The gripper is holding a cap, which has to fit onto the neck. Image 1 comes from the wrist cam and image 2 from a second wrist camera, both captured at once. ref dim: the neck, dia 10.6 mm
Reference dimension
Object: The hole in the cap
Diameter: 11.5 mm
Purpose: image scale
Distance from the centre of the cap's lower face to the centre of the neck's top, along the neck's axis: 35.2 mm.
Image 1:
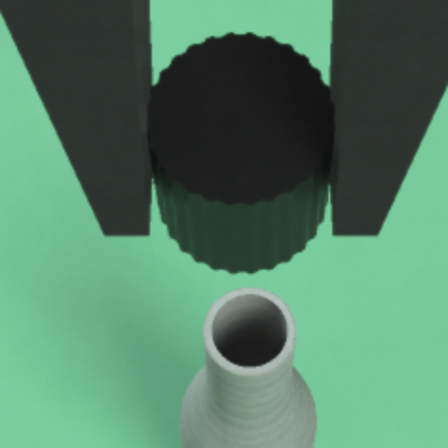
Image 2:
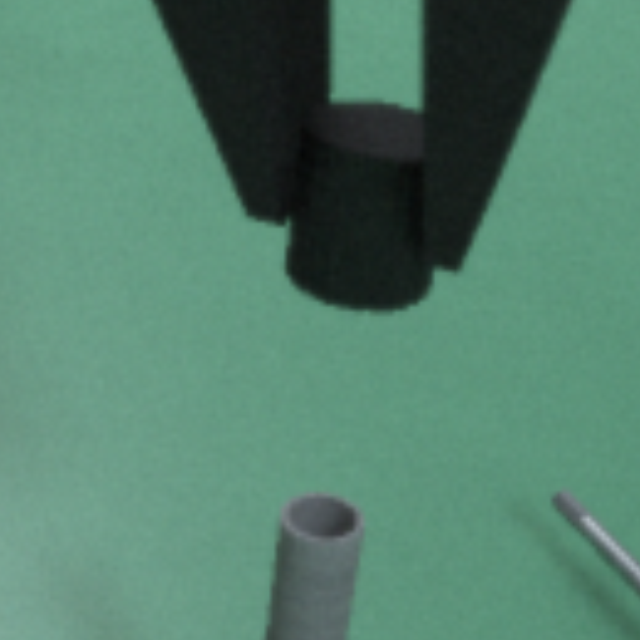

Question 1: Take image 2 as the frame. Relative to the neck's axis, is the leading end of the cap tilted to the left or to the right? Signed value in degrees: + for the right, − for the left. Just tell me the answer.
-1

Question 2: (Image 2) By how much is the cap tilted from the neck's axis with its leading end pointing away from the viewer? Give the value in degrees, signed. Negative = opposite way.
0

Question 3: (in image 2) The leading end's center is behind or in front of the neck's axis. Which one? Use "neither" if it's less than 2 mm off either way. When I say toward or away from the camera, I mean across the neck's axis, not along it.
in front

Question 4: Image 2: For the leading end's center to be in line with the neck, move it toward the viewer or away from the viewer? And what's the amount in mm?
away, 2.7 mm
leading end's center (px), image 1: [242, 193]
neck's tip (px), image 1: [249, 330]
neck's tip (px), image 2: [322, 516]
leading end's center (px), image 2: [357, 275]
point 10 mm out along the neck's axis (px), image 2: [332, 451]
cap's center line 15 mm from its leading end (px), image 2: [377, 149]
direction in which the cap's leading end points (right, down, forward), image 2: [-0.14, 0.90, 0.41]
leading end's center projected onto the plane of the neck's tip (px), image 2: [322, 530]
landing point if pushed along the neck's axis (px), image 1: [242, 308]
